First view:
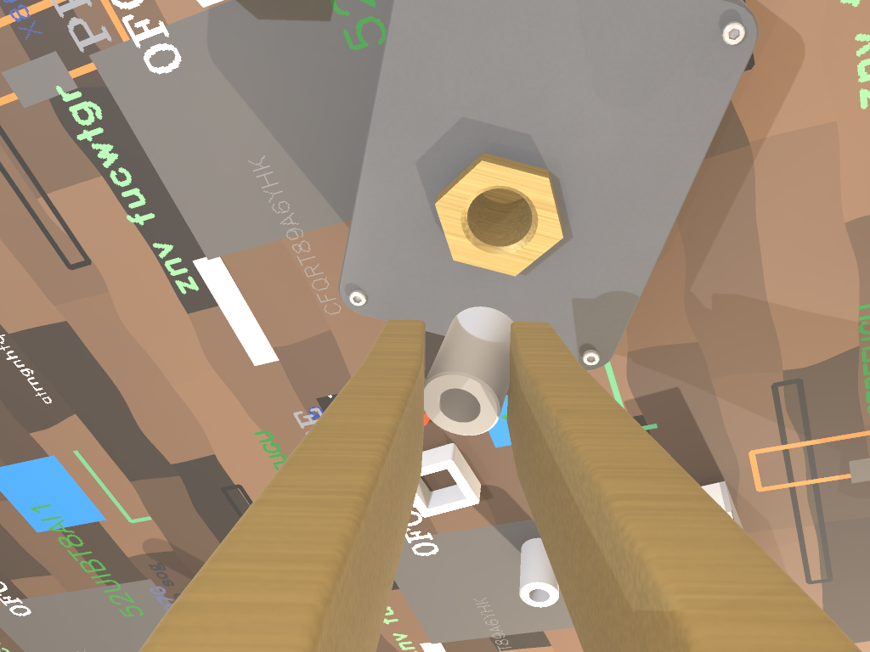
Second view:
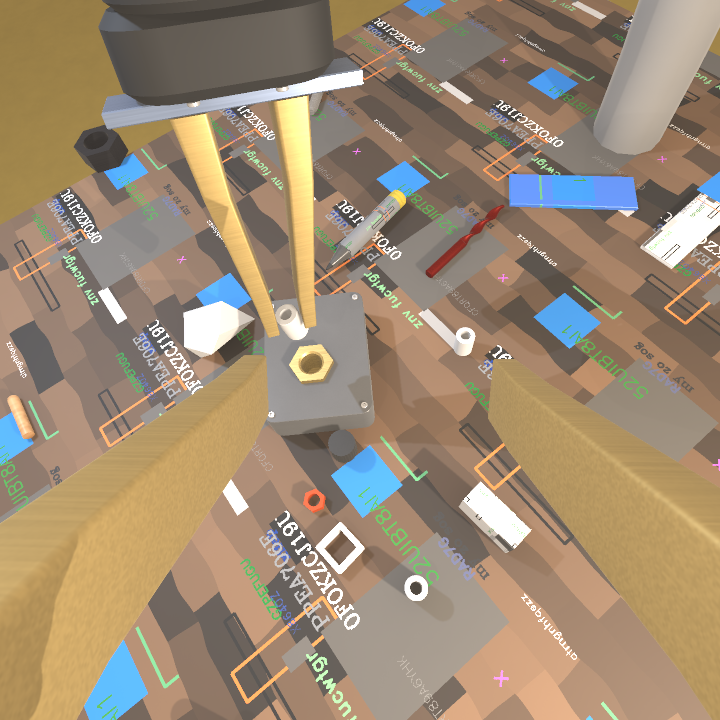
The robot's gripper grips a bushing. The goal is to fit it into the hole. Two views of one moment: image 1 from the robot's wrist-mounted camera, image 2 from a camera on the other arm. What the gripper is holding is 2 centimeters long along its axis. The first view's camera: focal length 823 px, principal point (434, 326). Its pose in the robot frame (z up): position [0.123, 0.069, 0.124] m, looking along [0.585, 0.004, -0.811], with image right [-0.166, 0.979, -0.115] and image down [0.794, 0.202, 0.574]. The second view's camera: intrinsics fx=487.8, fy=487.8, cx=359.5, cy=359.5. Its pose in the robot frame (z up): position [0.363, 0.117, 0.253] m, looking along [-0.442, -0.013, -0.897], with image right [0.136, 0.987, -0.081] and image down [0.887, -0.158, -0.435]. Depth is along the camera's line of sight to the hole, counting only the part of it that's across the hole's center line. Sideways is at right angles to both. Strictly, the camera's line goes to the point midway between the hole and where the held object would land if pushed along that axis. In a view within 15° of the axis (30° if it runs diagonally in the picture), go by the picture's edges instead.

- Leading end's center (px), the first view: (485, 337)
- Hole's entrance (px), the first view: (499, 220)
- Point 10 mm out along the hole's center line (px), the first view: (496, 242)
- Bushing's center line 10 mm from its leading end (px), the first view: (472, 370)
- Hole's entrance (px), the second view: (311, 362)
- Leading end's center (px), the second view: (297, 329)
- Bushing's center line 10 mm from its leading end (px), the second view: (291, 322)
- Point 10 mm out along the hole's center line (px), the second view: (308, 356)
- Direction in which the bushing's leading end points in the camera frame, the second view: [0.23, 0.39, 0.89]
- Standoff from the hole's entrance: 45.9 mm
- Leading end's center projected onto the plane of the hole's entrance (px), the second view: (310, 362)
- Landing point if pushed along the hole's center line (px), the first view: (498, 220)

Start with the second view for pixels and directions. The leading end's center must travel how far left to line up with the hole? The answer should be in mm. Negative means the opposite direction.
-0.2

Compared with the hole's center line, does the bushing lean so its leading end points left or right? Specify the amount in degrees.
9 degrees right

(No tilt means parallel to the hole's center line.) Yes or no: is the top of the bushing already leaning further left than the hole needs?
yes
